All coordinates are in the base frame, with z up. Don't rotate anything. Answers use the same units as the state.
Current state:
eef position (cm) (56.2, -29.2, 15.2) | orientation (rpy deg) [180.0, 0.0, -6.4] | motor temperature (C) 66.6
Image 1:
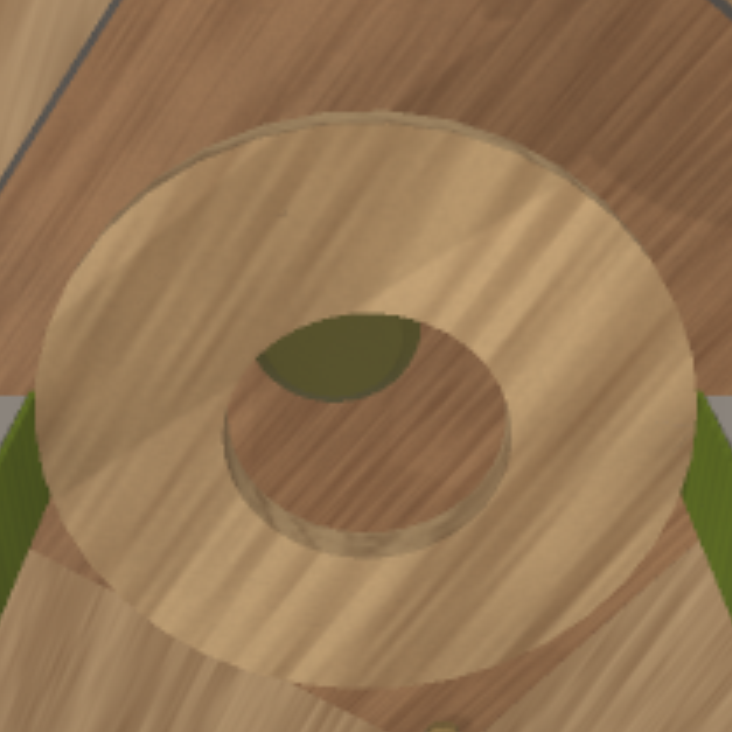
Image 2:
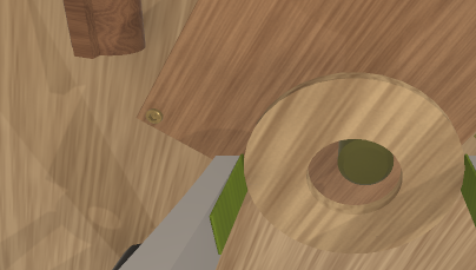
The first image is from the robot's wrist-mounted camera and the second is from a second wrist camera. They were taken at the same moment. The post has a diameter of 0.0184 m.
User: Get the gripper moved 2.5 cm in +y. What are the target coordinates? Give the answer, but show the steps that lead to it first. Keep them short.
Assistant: Now at (56.2, -29.2, 15.2)
Move by (0.0, 2.5, 0.0)
x: 56.2 + 0.0 = 56.2
y: -29.2 + 2.5 = -26.7
z: 15.2 + 0.0 = 15.2
Answer: (56.2, -26.7, 15.2)

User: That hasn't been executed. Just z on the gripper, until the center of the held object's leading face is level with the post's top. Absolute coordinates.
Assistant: (56.2, -29.2, 14.4)
